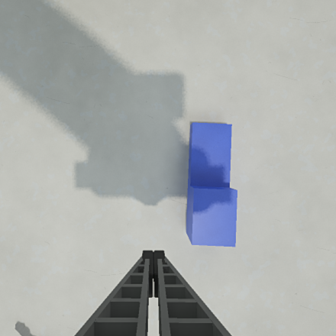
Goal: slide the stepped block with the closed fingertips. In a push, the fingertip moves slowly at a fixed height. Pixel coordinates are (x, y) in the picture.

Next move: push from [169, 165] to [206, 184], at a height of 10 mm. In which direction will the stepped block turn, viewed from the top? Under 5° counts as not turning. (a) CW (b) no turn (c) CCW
a
